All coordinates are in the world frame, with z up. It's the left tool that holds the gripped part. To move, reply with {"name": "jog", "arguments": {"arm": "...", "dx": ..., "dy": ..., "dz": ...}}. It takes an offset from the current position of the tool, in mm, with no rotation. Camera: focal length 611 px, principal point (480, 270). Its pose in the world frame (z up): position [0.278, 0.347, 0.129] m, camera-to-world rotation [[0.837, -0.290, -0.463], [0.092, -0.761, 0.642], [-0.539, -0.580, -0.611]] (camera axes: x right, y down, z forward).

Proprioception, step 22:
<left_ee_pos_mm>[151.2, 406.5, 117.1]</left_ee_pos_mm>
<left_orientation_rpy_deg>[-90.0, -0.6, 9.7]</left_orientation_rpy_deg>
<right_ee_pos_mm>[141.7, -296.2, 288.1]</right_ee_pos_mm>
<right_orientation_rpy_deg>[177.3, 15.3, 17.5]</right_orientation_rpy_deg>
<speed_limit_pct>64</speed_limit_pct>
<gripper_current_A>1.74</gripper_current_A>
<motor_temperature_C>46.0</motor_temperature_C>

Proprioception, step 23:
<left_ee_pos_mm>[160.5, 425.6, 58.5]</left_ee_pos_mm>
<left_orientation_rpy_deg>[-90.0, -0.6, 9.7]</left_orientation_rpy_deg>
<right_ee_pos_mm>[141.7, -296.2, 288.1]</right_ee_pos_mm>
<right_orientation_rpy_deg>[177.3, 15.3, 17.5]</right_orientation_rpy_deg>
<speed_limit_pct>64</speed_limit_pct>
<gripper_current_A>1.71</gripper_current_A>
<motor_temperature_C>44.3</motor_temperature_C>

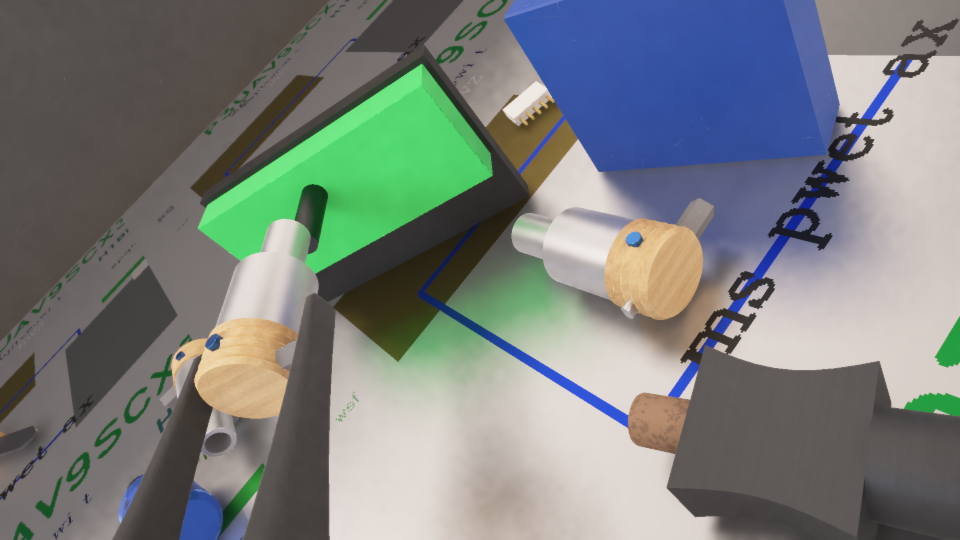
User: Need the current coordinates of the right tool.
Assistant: [141.7, -296.2, 288.1]

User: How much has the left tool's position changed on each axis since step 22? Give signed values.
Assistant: [9.3, 19.1, -58.6]

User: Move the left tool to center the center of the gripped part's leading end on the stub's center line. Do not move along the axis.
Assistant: {"name": "jog", "arguments": {"arm": "left", "dx": 0.8, "dy": 0.1, "dz": -5.1}}
